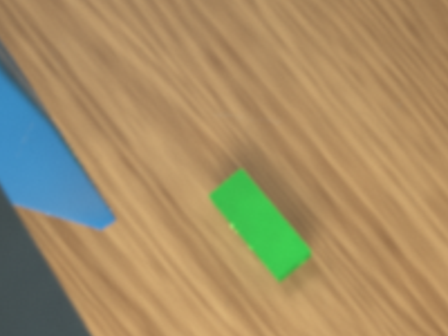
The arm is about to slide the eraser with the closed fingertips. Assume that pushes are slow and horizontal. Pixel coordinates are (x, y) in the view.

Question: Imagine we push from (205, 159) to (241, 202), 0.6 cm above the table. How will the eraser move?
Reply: It slides along with almost no turn.
